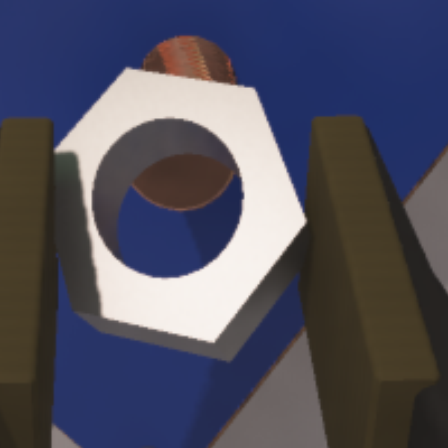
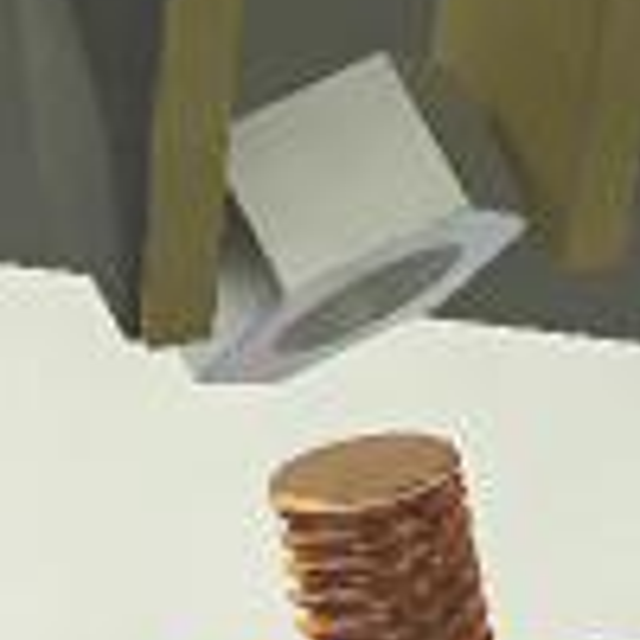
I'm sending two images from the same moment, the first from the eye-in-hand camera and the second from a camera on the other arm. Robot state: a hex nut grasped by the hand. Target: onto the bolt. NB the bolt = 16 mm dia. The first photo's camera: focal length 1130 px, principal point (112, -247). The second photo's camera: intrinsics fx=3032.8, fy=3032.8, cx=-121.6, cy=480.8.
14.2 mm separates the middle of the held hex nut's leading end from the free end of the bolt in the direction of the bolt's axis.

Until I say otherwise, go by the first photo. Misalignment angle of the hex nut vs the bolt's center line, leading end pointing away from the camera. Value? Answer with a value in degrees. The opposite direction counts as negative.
32
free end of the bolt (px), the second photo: (361, 465)
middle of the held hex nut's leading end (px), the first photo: (186, 225)
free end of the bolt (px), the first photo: (178, 151)
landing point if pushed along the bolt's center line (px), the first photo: (190, 184)
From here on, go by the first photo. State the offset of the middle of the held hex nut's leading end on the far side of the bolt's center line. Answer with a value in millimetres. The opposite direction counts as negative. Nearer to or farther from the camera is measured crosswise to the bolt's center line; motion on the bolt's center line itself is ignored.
3.9
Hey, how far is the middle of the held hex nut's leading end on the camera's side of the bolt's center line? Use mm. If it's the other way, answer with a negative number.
-3.9
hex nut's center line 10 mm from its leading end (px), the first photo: (172, 203)
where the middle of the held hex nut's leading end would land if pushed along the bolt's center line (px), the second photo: (400, 472)
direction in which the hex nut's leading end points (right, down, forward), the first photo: [0.21, 0.57, 0.79]
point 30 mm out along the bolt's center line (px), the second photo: (290, 101)
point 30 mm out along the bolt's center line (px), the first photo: (164, 241)
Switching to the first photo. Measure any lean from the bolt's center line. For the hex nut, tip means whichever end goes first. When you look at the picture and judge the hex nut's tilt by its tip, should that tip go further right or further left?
The tip should go further left.
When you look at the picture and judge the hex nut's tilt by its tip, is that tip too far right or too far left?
The tip is too far right.
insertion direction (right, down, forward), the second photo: [0.23, 0.93, 0.30]
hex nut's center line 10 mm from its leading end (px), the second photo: (307, 190)
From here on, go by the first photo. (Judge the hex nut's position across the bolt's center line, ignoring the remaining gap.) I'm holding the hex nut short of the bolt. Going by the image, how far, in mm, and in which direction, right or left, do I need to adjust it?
2.1 mm, left
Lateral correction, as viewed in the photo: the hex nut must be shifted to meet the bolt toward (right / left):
Left
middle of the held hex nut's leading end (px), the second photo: (367, 300)
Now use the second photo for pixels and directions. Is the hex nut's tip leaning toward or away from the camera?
It's leaning toward the camera.
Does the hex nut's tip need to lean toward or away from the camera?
It needs to lean away from the camera.
